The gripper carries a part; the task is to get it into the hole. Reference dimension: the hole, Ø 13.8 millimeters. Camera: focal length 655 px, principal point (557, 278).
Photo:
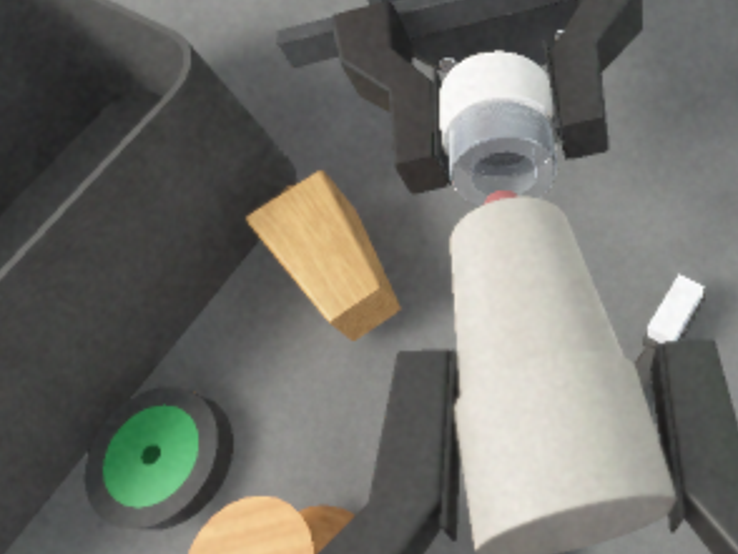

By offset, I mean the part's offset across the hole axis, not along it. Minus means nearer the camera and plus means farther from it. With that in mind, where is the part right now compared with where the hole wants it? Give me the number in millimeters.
-1.9 mm
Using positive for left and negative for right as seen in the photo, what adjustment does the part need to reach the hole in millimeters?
-1.0 mm
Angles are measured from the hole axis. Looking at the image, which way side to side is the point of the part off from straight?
Left
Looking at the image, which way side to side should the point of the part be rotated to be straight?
Right
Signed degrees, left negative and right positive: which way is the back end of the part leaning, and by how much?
+6°
